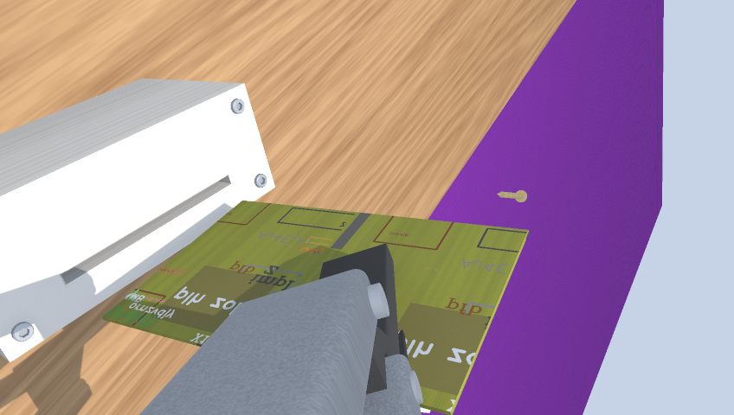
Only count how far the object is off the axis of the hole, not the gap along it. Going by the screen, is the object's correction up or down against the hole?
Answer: The correction is up on the screen.
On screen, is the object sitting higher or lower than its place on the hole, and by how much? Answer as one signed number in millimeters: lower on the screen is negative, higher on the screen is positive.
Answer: -5.1 mm
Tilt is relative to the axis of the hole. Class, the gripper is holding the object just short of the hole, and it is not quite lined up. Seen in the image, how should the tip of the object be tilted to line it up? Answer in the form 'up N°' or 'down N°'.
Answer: up 7.1°
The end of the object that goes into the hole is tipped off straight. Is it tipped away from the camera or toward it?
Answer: toward
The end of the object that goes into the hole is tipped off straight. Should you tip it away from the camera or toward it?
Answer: away
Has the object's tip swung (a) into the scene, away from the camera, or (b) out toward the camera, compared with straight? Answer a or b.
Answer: b
